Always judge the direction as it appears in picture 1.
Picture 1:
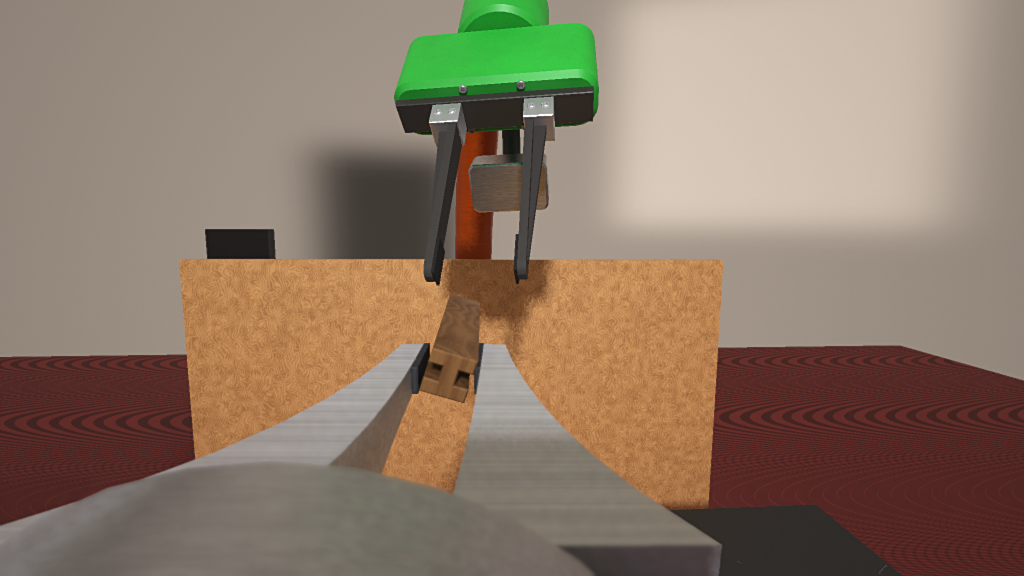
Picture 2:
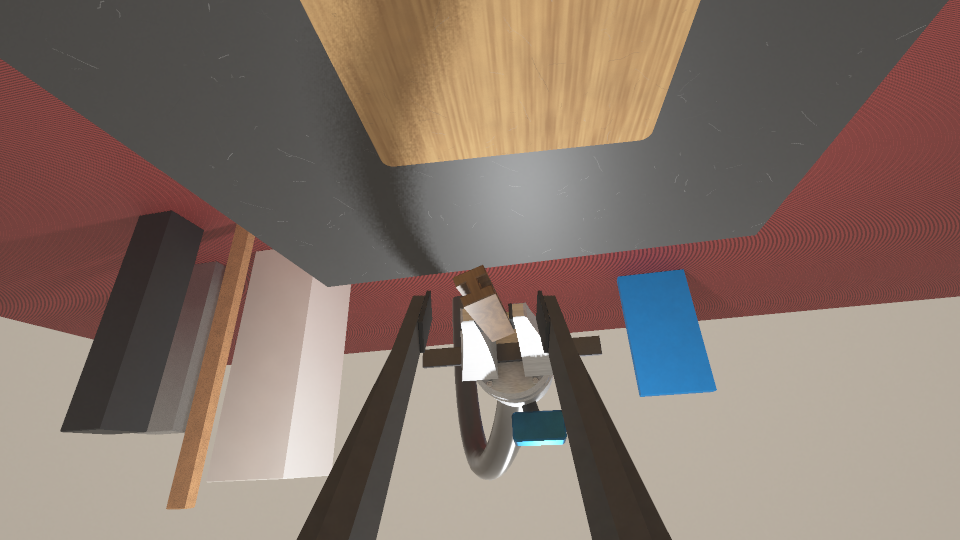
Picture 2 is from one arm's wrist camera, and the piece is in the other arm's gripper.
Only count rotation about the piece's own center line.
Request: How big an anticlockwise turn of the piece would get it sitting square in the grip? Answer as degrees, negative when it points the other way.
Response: 18
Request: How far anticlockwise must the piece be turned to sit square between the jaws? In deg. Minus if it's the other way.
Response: 18
